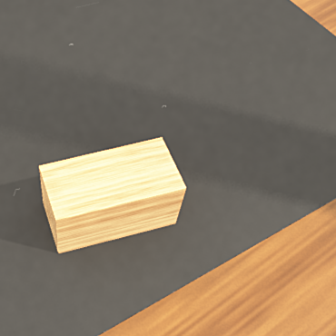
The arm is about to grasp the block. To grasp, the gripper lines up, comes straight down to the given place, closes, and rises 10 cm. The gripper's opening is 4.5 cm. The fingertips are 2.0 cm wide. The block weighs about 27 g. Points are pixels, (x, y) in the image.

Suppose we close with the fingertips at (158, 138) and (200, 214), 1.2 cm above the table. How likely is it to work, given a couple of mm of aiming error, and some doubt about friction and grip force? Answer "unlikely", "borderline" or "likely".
borderline
